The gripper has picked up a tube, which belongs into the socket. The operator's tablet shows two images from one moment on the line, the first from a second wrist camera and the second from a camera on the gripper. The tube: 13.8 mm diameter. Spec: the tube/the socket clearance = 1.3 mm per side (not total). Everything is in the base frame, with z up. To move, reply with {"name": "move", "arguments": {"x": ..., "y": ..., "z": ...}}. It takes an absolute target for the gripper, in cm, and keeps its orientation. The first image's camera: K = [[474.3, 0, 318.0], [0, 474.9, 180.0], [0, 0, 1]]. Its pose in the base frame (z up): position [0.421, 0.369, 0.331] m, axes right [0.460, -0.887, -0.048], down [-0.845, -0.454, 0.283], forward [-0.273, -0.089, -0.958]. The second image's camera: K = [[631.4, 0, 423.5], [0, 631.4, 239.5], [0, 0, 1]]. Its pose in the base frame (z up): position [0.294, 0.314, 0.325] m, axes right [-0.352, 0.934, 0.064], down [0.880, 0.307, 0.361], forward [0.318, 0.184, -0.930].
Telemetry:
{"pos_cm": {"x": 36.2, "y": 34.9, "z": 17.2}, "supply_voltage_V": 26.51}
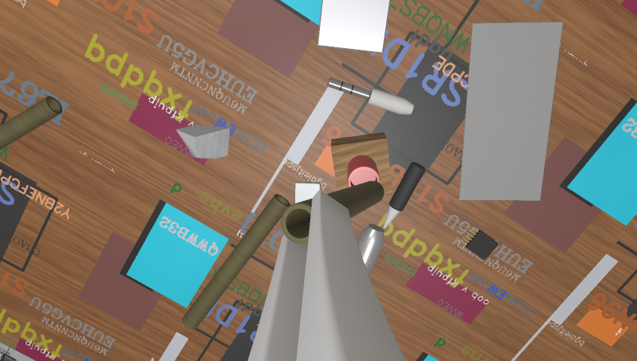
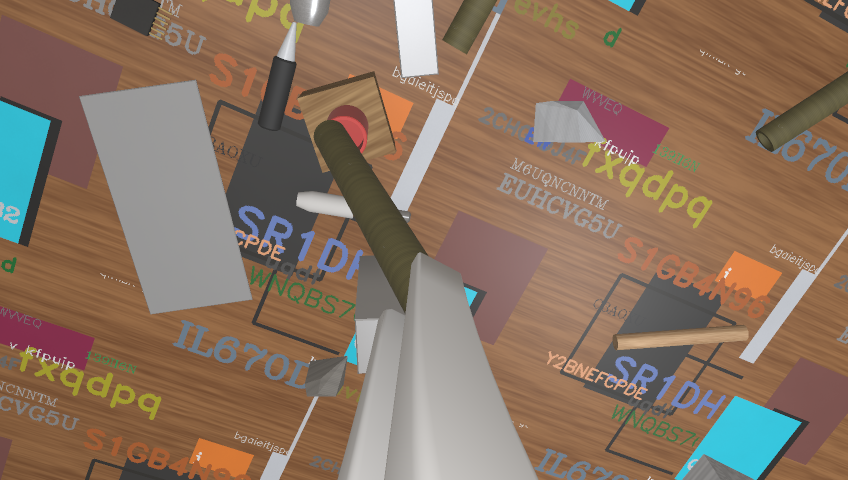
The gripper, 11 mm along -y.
{"name": "move", "arguments": {"x": 36.2, "y": 33.8, "z": 17.2}}
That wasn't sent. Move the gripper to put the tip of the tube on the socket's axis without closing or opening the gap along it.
{"name": "move", "arguments": {"x": 36.3, "y": 35.5, "z": 17.2}}
